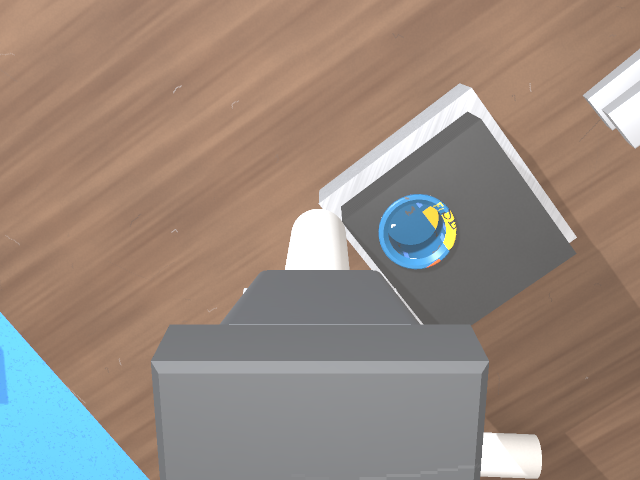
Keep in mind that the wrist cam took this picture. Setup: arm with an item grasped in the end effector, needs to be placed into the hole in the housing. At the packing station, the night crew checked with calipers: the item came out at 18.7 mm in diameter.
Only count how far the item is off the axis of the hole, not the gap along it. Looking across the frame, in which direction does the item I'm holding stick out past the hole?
To the left.
